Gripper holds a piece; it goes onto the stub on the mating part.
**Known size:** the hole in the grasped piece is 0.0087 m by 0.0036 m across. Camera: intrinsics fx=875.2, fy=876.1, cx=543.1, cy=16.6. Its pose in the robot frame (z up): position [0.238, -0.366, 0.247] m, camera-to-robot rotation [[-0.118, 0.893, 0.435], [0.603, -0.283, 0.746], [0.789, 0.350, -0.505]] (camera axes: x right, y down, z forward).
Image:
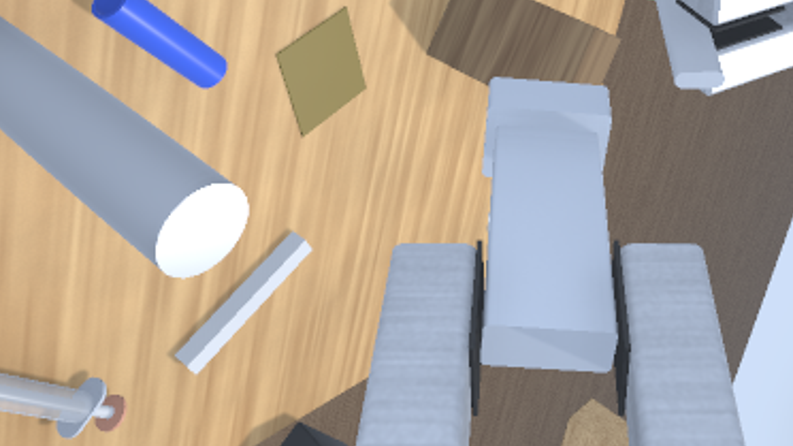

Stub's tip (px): (699, 80)
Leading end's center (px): (545, 115)
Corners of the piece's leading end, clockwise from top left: (490, 75), (609, 85), (597, 152), (484, 144)
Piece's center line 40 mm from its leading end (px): (547, 310)
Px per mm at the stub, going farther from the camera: 4.8
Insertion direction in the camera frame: [-0.01, -0.52, 0.86]
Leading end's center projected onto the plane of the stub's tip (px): (545, 99)

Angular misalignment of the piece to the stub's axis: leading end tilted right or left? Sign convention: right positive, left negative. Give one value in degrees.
0

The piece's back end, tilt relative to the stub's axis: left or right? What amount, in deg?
0°

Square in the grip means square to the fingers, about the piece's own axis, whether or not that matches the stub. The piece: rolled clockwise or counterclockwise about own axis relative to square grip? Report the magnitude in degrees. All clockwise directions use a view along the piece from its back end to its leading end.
Clockwise, 5°

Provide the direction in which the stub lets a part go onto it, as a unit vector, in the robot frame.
[-0.09, 0.78, -0.62]

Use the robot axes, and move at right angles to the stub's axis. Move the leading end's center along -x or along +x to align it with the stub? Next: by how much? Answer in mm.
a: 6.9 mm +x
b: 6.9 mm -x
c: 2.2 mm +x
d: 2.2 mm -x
b

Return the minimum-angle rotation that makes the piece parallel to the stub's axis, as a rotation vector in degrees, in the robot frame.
[0, 0, 0]

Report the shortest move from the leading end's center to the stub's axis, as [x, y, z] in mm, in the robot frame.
[-6.9, 15.2, 20.2]

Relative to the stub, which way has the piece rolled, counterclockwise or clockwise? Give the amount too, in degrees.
Clockwise, 7°

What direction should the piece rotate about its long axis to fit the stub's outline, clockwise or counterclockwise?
Counterclockwise
